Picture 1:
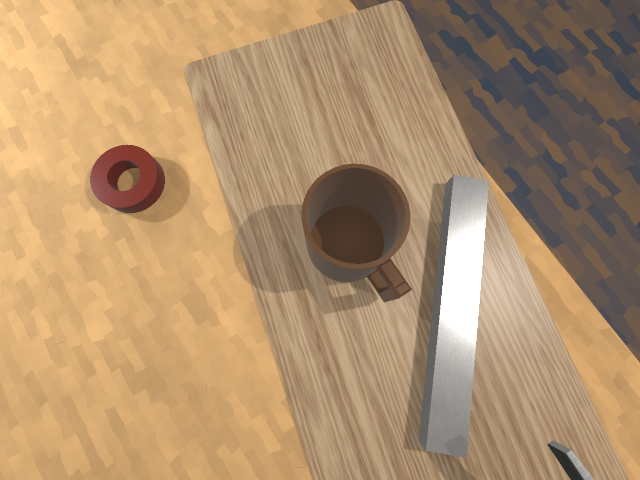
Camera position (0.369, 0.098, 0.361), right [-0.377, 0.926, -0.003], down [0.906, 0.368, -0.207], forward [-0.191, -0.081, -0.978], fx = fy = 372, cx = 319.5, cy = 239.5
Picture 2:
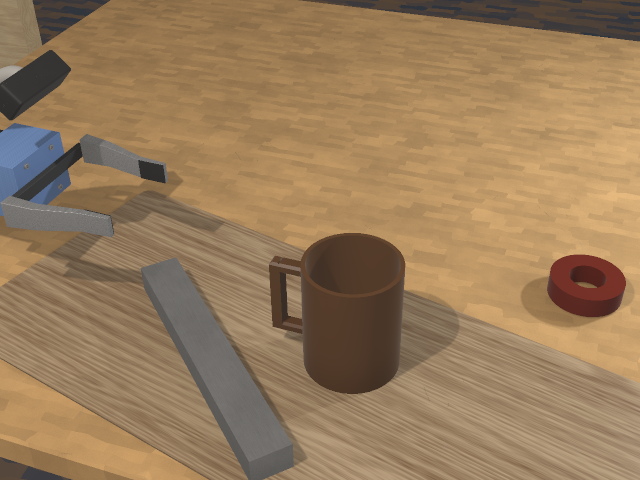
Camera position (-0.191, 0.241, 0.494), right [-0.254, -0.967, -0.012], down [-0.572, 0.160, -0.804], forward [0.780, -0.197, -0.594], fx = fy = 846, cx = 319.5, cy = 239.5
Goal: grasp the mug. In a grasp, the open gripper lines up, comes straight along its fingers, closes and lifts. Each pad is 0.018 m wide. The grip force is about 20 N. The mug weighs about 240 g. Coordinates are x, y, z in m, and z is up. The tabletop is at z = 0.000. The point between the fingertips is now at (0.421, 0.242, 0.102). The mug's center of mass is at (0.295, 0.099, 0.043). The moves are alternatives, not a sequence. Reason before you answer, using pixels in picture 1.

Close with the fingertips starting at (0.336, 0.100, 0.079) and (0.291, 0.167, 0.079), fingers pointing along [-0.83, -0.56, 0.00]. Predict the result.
Open fingertips: (340, 278) and (443, 256)
Their height above the table: 0.079 m
Way in: clear.
The fingers overlap it by 0.024 m from their tips.
Width at the pads: 0.019 m
Once gripped, the pads press on it head-on.
Weight: about 240 g
Center of mass: (353, 238)
The pads can hold that.
Answer: It's held firmly, and lifts cleanly.

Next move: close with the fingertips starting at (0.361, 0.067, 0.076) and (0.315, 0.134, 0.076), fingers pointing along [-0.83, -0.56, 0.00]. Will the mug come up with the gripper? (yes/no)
Open fingertips: (287, 291) and (390, 269)
Their height above the table: 0.076 m
Way in: a finger hits the mug at (395, 297).
Answer: no

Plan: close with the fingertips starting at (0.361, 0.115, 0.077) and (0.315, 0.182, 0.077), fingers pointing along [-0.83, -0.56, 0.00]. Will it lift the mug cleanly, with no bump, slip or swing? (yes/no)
Open fingertips: (346, 316) and (450, 293)
Their height above the table: 0.077 m
Way in: clear.
Between the pads: nothing. They close 0.005 m short of it.
Answer: no

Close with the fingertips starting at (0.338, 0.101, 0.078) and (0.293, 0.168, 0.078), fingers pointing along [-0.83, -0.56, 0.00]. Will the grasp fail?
Open fingertips: (339, 281) and (442, 259)
Their height above the table: 0.078 m
Way in: clear.
The fingers overlap it by 0.022 m from their tips.
Width at the pads: 0.018 m
Once gripped, the pads press on it head-on.
Weight: about 240 g
Center of mass: (353, 238)
The pads can hold that.
Answer: No.

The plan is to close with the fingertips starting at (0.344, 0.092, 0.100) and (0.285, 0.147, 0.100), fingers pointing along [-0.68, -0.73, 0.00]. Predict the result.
Open fingertips: (326, 281) and (429, 233)
Their height above the table: 0.100 m
Way in: clear.
The fingers overlap it by 0.005 m from their tips.
They meet a corner or a slope.
That's too steep for friction to hold.
Answer: It slips out as the fingers close.
